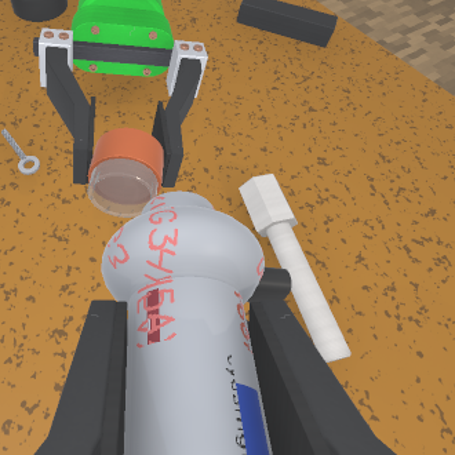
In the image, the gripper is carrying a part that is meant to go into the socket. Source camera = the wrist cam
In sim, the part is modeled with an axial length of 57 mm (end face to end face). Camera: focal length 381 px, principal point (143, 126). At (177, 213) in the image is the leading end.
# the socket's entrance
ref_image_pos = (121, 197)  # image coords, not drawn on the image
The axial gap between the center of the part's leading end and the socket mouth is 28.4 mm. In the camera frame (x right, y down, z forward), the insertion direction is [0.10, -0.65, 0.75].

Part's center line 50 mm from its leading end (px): (196, 451)
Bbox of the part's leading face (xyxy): [142, 191, 212, 233]
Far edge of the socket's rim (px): (120, 214)
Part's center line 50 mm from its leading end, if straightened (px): (167, 449)
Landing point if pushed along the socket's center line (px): (180, 142)
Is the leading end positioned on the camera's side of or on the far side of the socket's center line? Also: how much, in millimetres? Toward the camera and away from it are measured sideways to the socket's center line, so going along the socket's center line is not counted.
Camera's side, 32.4 mm
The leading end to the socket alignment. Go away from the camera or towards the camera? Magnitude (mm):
Away, 32.4 mm
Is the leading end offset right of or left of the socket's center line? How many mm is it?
Right, 18.4 mm
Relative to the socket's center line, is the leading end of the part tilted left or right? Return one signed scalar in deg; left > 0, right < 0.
6
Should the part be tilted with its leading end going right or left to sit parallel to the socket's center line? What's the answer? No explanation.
Right
